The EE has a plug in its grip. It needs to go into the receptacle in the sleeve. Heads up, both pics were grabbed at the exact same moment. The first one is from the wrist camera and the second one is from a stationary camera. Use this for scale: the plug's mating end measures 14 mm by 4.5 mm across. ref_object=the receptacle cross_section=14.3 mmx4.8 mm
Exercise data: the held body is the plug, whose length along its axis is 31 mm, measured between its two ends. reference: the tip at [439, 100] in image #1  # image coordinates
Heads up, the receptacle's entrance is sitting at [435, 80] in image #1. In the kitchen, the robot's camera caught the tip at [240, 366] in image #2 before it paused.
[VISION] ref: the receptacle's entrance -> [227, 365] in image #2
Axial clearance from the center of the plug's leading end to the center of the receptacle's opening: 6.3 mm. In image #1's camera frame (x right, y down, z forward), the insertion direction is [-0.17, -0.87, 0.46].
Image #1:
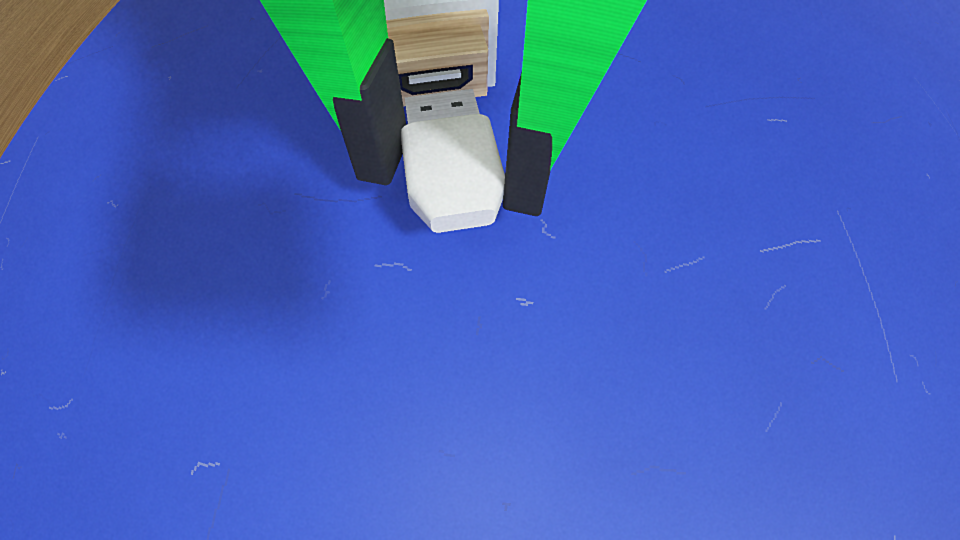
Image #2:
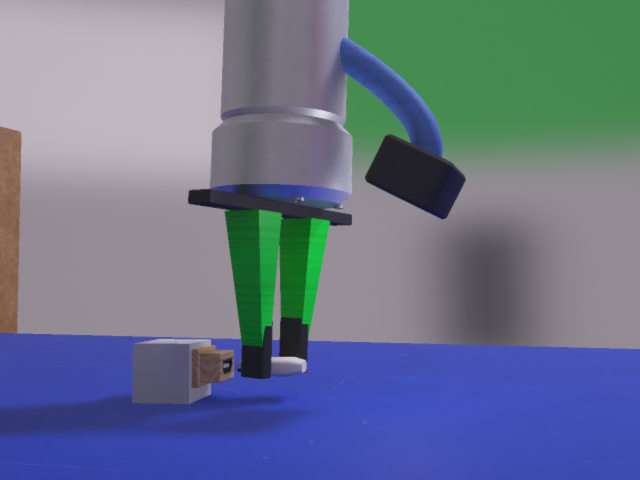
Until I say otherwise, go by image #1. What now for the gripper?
It's lined up and straight, so guide it straight in.
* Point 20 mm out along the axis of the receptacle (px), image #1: [449, 148]
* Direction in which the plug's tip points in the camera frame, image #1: [-0.17, -0.87, 0.46]
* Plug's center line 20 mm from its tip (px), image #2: [282, 366]
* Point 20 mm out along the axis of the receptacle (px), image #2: [268, 366]
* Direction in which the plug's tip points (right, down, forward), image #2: [-0.99, 0.02, 0.15]
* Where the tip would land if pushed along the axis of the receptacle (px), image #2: [227, 365]
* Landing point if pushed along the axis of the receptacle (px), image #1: [435, 80]
